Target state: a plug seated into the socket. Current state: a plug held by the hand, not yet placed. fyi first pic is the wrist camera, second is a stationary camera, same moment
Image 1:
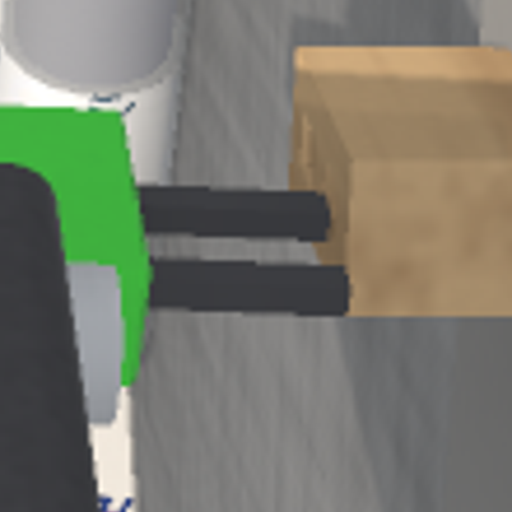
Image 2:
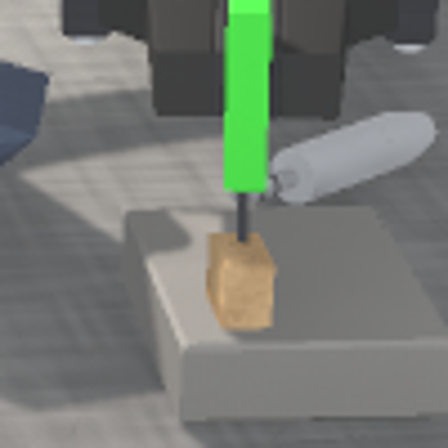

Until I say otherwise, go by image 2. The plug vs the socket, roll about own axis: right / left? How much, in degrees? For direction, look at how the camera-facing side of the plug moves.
Left, 11°
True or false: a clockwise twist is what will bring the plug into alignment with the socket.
False
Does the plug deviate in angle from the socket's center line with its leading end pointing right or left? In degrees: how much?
Right, 2°
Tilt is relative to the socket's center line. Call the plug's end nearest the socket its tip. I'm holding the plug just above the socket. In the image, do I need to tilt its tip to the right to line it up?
No
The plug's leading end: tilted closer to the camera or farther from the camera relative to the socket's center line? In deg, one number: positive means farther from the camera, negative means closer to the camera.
1
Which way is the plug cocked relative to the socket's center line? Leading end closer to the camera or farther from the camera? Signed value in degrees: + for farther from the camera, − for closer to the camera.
1
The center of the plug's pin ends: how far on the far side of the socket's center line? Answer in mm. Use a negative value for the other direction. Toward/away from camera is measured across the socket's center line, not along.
5.4
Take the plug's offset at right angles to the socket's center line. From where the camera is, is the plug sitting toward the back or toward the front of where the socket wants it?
back
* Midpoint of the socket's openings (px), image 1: (318, 175)
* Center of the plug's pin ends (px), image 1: (336, 253)
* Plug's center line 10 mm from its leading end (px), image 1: (105, 243)
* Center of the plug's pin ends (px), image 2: (242, 233)
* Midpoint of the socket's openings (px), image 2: (241, 249)
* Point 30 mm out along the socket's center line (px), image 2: (254, 56)
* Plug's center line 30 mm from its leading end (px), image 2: (248, 43)
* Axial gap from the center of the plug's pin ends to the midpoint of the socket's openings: 0.2 mm
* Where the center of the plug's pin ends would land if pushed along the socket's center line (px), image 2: (242, 234)
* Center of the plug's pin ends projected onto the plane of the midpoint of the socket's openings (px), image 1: (341, 253)
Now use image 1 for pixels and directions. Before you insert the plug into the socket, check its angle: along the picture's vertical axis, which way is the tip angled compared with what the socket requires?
Down
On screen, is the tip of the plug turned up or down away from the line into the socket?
down
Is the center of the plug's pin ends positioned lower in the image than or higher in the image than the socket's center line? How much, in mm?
Lower, 3.3 mm
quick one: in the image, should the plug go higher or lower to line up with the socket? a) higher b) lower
a
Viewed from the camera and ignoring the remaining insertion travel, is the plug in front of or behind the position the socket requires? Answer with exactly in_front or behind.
in_front
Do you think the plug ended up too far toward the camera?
Yes
